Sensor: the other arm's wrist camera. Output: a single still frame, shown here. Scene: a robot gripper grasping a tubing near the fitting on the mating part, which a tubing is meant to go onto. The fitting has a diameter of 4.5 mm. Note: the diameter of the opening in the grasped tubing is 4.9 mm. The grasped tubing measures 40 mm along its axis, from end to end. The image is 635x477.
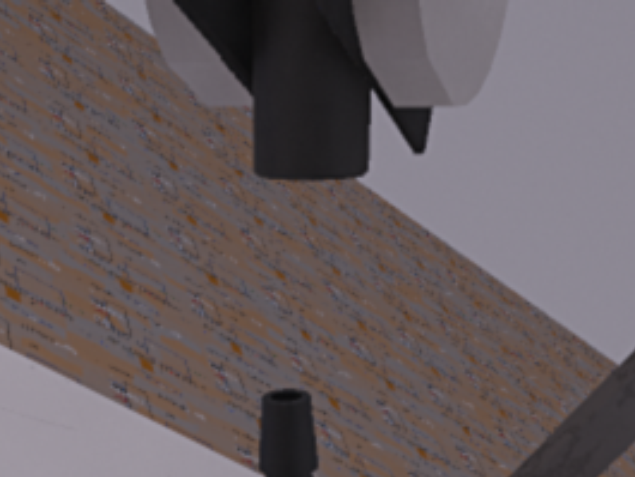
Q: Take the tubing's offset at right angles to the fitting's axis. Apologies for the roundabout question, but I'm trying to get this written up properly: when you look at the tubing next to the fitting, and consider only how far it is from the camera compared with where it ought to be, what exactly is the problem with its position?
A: It's too close to the camera
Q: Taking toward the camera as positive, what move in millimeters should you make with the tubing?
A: -3 mm
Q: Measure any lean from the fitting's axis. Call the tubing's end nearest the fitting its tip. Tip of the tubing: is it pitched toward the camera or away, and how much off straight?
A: Toward, 5°
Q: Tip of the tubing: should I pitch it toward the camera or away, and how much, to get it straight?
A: Away, 5°
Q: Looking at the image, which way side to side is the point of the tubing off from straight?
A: Left
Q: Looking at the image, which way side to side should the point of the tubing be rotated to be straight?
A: Right
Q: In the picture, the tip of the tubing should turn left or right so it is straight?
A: right
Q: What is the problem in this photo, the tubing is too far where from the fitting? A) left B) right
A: B
